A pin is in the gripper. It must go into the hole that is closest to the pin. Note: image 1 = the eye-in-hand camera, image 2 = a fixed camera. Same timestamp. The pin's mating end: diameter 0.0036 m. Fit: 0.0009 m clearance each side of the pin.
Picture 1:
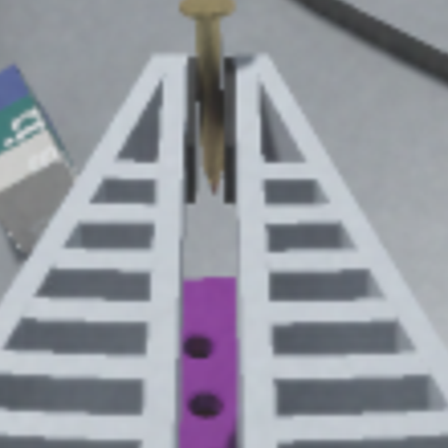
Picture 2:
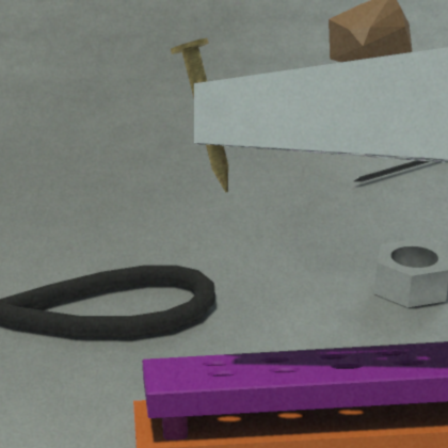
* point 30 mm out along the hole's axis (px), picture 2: (216, 233)
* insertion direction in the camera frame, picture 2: [0.06, 0.99, 0.12]
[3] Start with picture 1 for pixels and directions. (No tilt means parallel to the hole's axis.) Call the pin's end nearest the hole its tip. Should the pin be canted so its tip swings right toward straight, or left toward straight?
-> Left
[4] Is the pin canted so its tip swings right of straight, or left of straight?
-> Right
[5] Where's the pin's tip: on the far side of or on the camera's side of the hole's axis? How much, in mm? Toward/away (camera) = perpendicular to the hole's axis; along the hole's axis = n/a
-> 3 mm to the camera's side
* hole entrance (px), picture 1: (198, 345)
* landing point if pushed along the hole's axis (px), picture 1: (205, 356)
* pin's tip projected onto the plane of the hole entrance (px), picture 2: (235, 372)
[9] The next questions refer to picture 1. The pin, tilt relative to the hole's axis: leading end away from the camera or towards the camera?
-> towards
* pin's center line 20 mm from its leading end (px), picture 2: (202, 98)
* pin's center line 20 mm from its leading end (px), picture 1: (209, 75)
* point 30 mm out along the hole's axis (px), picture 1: (204, 221)
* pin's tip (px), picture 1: (214, 193)
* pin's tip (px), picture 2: (226, 192)
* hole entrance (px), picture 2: (222, 373)
